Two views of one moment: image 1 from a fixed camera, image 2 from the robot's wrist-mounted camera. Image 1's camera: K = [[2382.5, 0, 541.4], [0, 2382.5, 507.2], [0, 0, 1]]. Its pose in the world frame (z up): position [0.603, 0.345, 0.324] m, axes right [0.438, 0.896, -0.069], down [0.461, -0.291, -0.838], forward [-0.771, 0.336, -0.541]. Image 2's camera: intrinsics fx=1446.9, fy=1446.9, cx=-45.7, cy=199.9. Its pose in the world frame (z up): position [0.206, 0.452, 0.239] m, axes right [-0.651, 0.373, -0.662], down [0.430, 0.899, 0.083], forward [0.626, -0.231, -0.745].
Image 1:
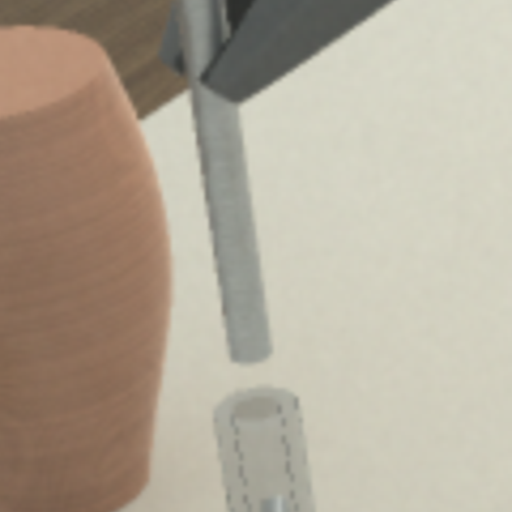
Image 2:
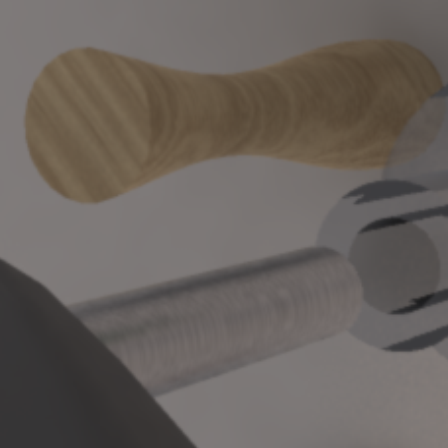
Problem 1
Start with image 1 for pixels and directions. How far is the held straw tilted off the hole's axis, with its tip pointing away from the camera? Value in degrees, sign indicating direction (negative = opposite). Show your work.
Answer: If it were straight, the held straw would be seen about 62° from end-on
It's seen about 62° from end-on
Its tail end leans 62 - 62 = 0°
So: 0
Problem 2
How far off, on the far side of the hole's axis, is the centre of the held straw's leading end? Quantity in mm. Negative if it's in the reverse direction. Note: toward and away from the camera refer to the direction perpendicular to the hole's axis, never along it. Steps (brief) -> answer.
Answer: Image 1: tip at [251, 353], hole at [256, 408]
Image 2: tip at [319, 291], hole at [393, 266]
Let g be the gap along the axis, d the offset away from image 1's camera, and s the offset to the right in image 1
s ≈ 0.6 mm
In image 1 it looks 9.2 mm out along the axis: 0.87 g + 0.49 d = 9.2
In image 2 it looks 6.0 mm out along the axis: 0.43 g - 0.9 d + 0.1 s = 6.0
Solving: g = 11.3 mm, d = -1.2 mm
So: -1.2
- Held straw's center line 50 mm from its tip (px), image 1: [210, 72]
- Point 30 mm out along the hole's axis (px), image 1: [231, 250]
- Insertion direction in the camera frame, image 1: [0.07, 0.84, 0.54]
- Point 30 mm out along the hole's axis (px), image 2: [206, 316]
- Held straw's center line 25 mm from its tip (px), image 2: [144, 342]
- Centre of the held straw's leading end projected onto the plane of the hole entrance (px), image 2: [381, 274]
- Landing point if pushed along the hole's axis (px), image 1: [260, 411]
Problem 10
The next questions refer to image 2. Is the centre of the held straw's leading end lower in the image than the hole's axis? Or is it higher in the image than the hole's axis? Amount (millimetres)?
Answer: Lower, 0.4 mm
